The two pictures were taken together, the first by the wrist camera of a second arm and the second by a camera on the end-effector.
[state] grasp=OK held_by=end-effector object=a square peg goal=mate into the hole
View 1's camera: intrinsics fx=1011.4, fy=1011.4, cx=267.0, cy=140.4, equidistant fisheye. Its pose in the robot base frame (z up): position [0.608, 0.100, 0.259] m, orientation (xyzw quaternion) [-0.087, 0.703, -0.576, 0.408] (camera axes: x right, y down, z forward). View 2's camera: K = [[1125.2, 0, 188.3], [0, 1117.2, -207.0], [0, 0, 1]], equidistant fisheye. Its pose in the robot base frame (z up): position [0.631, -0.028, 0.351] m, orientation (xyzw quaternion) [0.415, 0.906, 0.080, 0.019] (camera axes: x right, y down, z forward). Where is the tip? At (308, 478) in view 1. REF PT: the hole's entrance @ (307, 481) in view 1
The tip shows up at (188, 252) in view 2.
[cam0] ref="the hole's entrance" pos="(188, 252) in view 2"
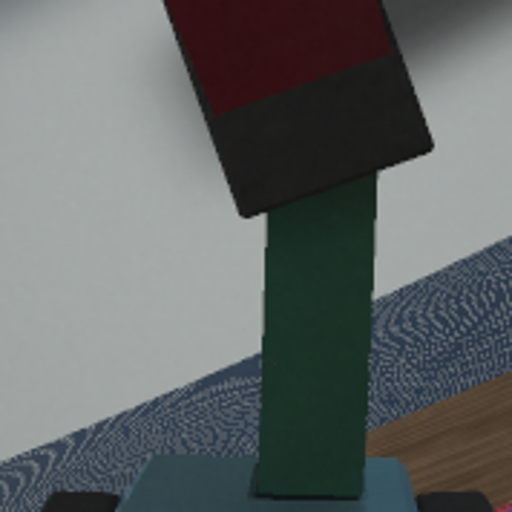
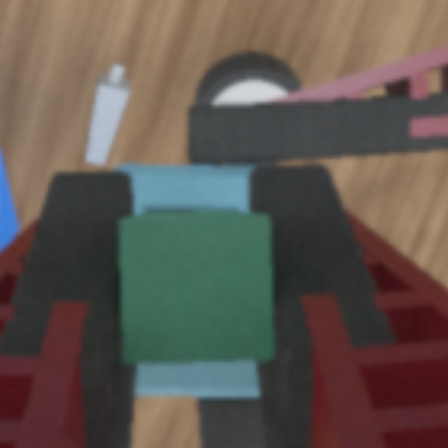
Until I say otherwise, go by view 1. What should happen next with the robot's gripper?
Twist the square peg 3 deg clockwise, as seen from its rear end. Then guide it straight in.
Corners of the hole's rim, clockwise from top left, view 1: (259, 465), (357, 466), (361, 498), (253, 497)
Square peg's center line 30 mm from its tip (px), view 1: (318, 212)
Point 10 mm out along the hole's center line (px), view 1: (308, 396)
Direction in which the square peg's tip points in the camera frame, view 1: [-0.03, 1.00, 0.00]
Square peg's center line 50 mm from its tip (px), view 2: (194, 277)
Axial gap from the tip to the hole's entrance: 0 mm
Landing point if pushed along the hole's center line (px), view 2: (188, 251)
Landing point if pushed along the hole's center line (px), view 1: (308, 481)
